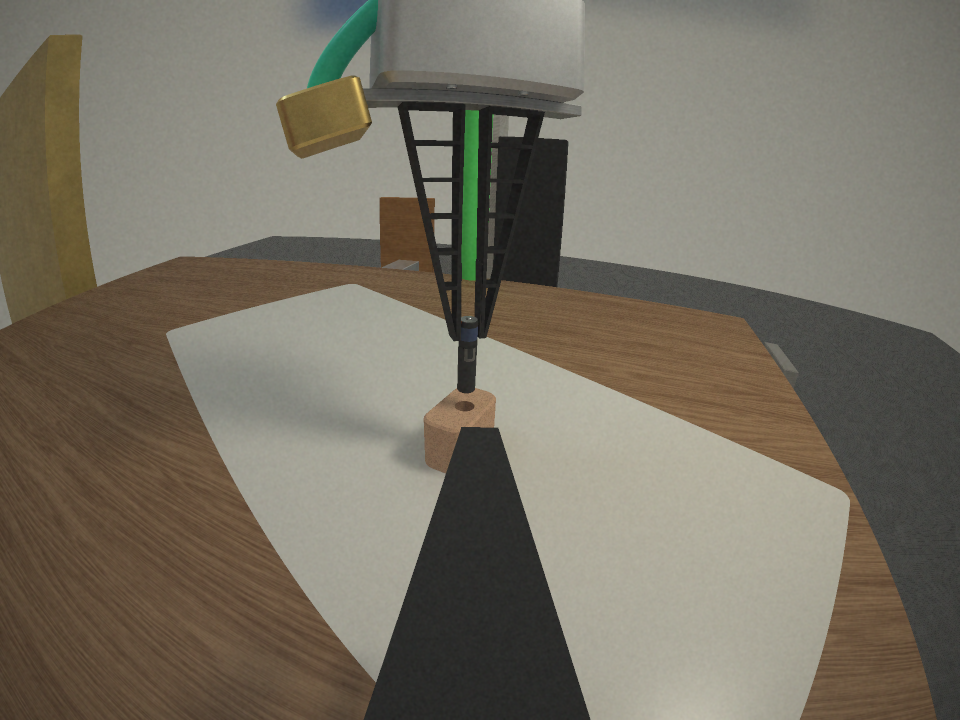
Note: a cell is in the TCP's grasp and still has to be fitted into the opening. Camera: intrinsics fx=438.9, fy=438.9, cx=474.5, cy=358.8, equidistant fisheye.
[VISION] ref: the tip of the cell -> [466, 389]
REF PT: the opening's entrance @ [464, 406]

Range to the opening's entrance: 26.1 cm
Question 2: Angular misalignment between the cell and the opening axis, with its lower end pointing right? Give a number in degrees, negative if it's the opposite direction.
-1
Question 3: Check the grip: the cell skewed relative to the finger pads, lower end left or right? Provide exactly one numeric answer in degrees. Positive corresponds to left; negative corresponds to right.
0
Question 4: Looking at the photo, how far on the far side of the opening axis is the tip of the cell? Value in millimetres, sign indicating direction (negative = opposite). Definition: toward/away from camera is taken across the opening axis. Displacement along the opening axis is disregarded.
+0.9
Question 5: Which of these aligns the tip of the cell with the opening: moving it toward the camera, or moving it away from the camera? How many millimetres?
Toward, 0.9 mm
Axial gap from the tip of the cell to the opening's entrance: 11.1 mm
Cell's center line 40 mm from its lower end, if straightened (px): [467, 325]
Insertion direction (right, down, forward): [-0.03, 0.90, 0.43]
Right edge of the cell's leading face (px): [474, 389]
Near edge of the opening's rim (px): [464, 411]
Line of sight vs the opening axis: 58°
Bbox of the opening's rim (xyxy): [454, 401, 474, 411]
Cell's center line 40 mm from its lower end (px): [468, 325]
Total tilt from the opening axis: 2°
